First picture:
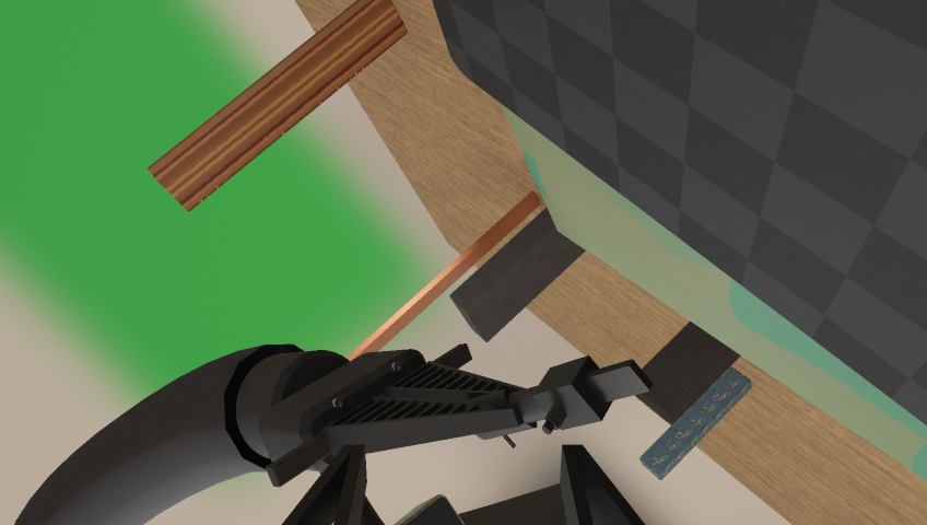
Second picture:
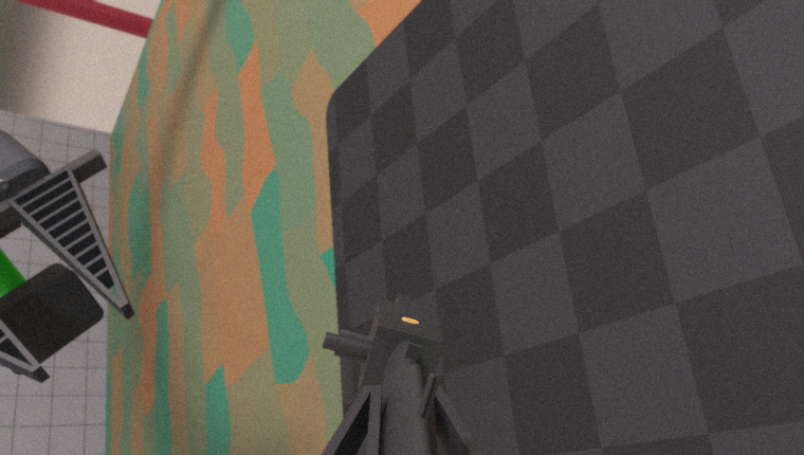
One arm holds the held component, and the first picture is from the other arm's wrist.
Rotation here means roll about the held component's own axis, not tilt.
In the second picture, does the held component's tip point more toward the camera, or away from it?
away
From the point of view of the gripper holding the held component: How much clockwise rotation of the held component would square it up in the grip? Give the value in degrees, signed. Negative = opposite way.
-15.8
